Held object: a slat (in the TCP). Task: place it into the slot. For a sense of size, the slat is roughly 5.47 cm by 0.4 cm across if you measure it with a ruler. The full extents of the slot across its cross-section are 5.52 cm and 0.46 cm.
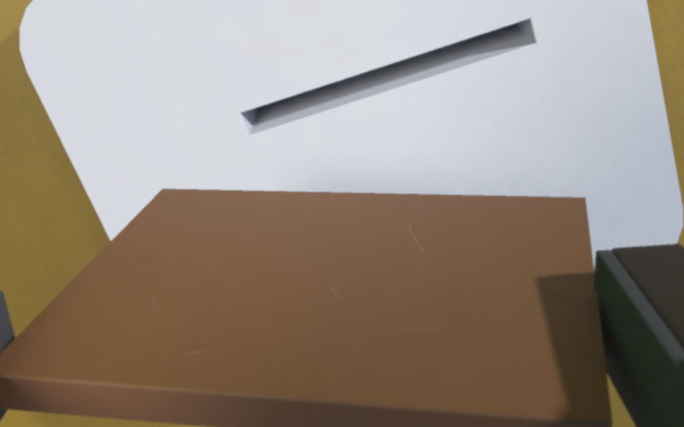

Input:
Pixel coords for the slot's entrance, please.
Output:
(385, 78)
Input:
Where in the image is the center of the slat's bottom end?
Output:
(363, 206)
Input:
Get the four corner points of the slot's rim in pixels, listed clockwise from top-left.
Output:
(240, 113), (530, 18), (536, 43), (248, 135)
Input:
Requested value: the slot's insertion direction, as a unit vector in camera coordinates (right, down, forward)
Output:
[-0.01, -0.40, 0.92]
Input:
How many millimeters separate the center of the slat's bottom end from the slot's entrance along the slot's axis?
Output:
Unclear from nearly end-on: about 44 to 60 mm. A side view would settle it.
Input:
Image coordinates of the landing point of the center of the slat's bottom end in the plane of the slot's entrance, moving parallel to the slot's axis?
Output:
(357, 102)
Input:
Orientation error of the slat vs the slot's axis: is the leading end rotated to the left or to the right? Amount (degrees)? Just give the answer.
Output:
12° right
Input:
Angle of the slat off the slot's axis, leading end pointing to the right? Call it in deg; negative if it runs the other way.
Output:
12
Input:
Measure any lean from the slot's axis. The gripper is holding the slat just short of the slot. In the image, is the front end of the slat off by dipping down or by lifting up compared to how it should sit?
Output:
up
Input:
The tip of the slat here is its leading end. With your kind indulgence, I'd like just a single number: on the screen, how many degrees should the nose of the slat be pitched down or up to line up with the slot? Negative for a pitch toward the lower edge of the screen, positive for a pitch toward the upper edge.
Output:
-3°
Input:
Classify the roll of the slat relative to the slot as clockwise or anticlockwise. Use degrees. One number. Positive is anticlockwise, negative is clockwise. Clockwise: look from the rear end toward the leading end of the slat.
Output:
-14
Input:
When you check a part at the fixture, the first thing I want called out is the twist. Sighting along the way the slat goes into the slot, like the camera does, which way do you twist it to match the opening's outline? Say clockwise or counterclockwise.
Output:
counterclockwise
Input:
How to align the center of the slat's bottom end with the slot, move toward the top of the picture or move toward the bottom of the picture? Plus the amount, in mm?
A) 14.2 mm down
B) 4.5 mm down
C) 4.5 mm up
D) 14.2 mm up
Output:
C
